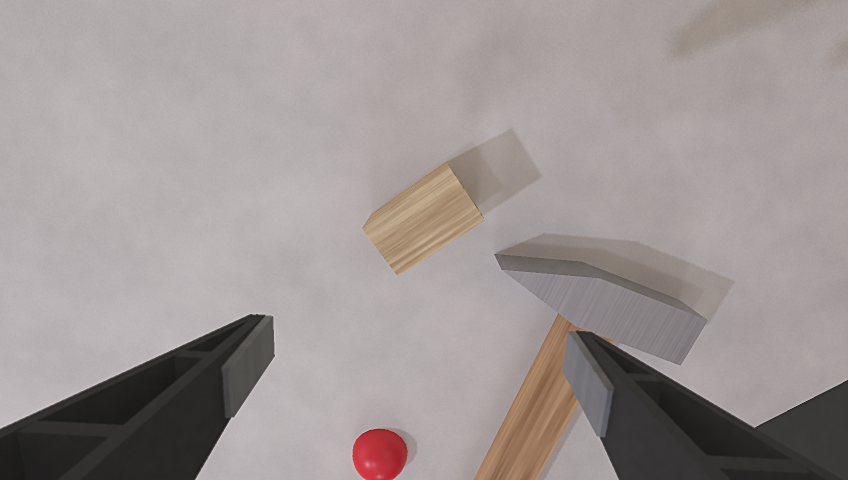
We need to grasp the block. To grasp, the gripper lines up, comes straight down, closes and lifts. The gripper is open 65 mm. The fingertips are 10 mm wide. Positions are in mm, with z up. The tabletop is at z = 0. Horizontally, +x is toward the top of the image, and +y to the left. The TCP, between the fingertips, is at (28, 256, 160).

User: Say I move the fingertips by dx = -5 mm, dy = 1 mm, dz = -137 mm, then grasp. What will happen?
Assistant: It's held firmly, and lifts cleanly.

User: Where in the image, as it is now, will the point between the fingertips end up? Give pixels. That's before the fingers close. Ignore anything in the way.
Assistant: (423, 226)
